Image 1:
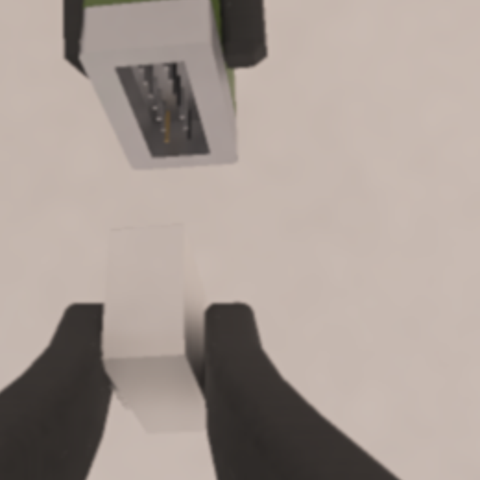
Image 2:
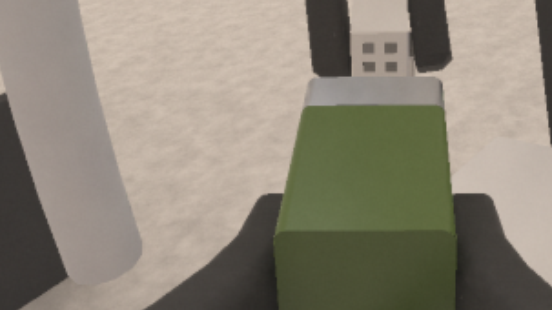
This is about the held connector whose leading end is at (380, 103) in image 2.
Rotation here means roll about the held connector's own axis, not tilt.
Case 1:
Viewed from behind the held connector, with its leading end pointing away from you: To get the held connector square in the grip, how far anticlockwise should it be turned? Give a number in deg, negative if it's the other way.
-8
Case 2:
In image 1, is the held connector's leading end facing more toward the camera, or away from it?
away
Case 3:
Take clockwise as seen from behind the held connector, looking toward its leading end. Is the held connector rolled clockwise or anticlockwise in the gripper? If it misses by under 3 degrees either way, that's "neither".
anticlockwise
